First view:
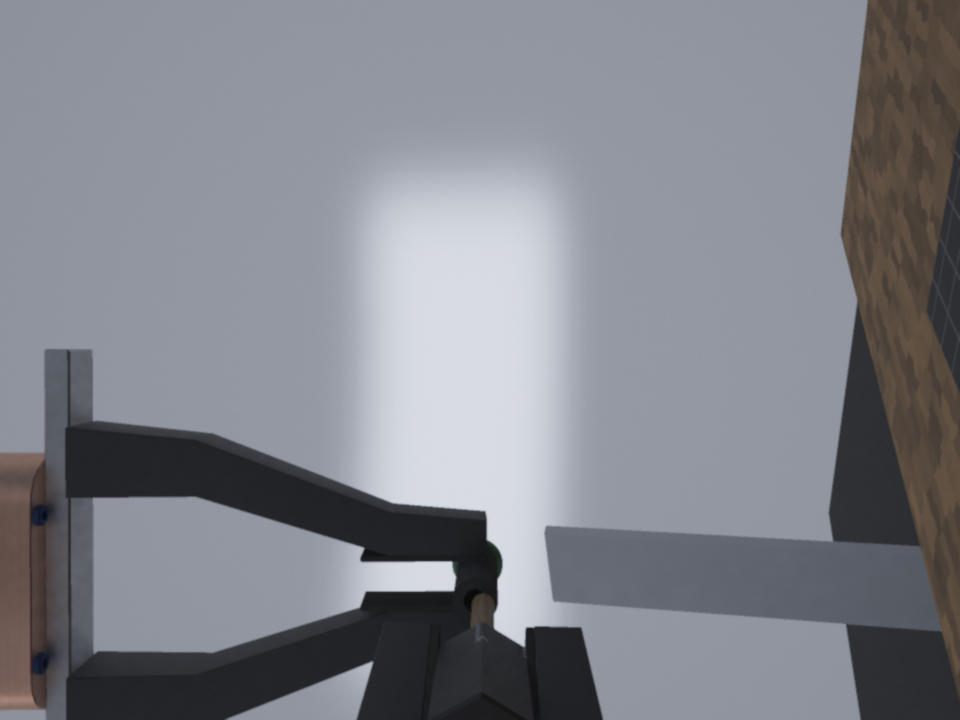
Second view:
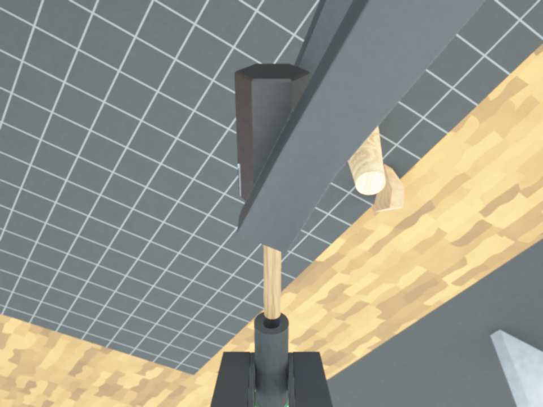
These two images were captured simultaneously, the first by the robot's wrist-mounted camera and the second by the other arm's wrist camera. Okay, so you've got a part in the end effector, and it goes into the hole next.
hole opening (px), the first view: (475, 601)
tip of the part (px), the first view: (483, 604)
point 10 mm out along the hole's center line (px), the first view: (474, 614)
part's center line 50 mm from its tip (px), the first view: (481, 695)
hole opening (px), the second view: (271, 322)
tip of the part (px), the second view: (272, 313)
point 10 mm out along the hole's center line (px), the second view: (271, 295)
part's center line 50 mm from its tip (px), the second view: (272, 155)
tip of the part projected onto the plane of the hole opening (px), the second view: (272, 318)
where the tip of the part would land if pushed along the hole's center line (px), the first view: (483, 602)
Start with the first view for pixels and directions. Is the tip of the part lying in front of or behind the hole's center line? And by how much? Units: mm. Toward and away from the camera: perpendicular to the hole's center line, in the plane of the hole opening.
behind, 0.2 mm
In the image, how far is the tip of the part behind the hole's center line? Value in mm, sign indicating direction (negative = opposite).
0.2
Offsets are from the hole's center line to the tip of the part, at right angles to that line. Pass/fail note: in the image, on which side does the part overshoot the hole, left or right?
Right
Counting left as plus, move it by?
1.7 mm
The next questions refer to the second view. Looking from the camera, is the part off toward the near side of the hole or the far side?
Far side
